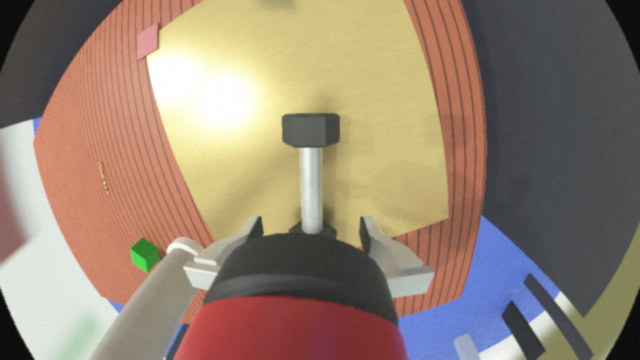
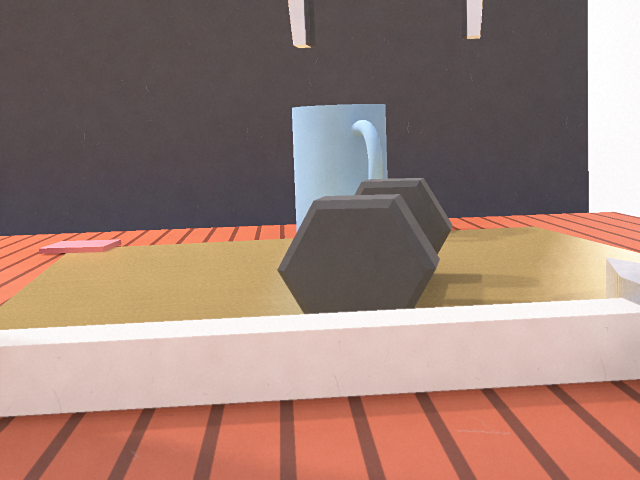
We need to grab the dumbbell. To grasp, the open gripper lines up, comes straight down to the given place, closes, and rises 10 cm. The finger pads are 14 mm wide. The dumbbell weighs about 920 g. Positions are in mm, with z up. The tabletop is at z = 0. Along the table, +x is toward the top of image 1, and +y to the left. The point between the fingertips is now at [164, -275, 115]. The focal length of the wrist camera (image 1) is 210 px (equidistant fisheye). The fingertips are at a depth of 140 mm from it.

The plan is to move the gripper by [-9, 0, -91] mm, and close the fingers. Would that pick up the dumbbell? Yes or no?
Yes

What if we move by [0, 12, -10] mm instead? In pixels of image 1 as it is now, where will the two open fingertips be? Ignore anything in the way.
[251, 216] and [341, 217]

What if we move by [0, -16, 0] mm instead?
[285, 225] and [381, 224]

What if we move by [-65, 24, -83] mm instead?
[268, 234] and [324, 235]

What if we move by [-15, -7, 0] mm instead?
[275, 241] and [367, 241]
